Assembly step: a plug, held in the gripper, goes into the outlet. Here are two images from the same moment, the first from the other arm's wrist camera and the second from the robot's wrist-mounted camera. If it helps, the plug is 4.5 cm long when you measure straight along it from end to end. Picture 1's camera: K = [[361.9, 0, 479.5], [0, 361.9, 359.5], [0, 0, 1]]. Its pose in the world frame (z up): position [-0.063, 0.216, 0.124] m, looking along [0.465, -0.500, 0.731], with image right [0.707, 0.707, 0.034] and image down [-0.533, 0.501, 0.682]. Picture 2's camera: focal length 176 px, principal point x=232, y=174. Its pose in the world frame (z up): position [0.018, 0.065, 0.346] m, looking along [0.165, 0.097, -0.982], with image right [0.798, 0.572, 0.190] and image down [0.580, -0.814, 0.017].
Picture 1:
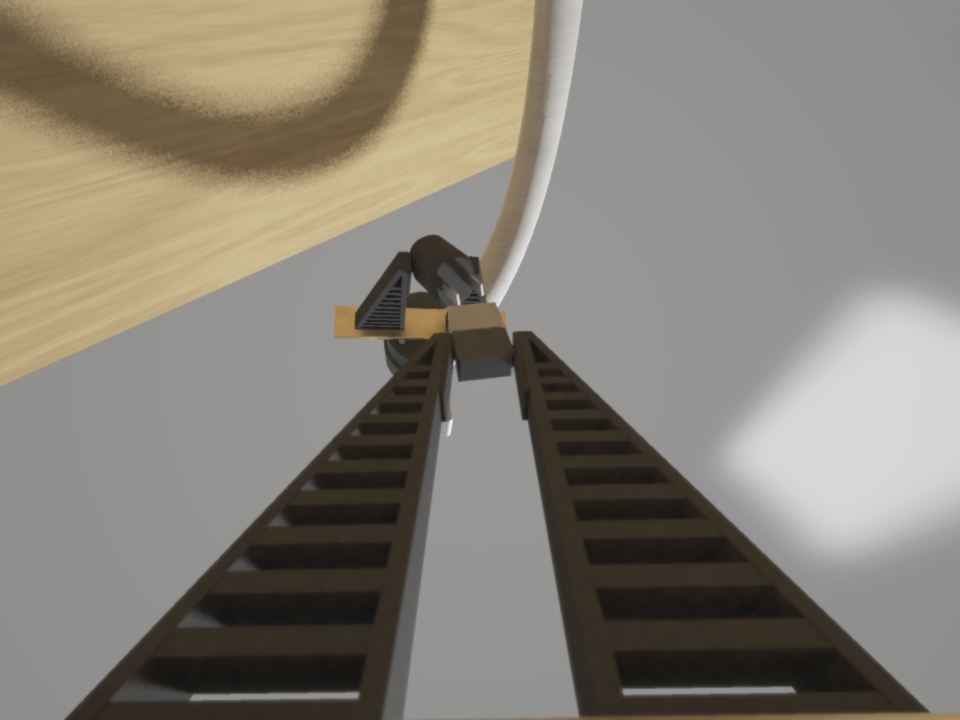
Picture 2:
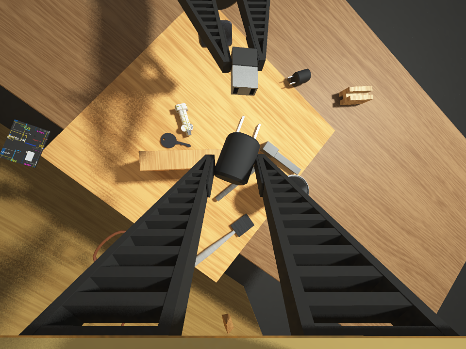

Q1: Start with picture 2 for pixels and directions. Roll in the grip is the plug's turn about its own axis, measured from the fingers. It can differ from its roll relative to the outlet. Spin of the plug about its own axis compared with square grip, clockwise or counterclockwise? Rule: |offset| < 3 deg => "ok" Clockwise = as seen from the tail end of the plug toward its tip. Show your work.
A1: Across its tip, its midline runs from x=241, y=116 to x=259, y=125
Square in the fingers, that would run from x=241, y=118 to x=260, y=124
So it's rolled about 16° clockwise
Answer: clockwise
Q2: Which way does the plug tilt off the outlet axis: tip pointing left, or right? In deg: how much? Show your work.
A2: Tip at x=250, y=121
30 mm back along its center line: x=236, y=159
If it were straight, that would be at x=251, y=162
The difference has a component of 14.8 px left
At about 1.44 px/mm, that's 14.8 / 1.44 = 10.3 mm
Its tail end leans asin(10.3 / 30) = 20° that way, so its tip points right
Answer: 20 deg right
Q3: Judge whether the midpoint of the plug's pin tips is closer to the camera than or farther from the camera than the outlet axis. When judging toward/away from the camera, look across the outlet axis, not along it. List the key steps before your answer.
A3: Picture 2: tip at x=250, y=121, outlet at x=244, y=91
Picture 1: tip at x=470, y=294, outlet at x=471, y=315
Let g be the gap along the axis, d the offset away from picture 2's camera, and s the offset to the right in picture 2
s ≈ 4.4 mm
In picture 2 it looks 19.5 mm out along the axis: 0.86 g + 0.5 d - 0.01 s = 19.5
In picture 1 it looks 1.9 mm across the axis (right is positive): 0.42 d + 0.91 s = 1.9
Solving: g = 25.6 mm, d = -5.0 mm
Answer: closer
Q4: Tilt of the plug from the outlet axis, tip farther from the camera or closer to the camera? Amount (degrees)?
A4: 6 deg farther
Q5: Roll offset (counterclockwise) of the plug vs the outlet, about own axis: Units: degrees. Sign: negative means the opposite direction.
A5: -7
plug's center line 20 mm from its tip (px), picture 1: x=450, y=277
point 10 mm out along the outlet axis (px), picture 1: x=468, y=302
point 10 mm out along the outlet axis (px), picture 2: x=244, y=104
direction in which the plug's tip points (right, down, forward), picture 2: [0.34, -0.93, 0.15]
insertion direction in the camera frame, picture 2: [-0.01, -1.00, 0.09]
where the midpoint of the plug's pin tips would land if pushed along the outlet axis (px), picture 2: x=249, y=87
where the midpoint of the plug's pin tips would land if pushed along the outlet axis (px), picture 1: x=479, y=326
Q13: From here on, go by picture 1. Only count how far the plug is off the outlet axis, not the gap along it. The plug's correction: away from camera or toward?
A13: Toward the camera.
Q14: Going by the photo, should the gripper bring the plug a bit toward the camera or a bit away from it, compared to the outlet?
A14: A bit toward the camera, 6.2 mm.
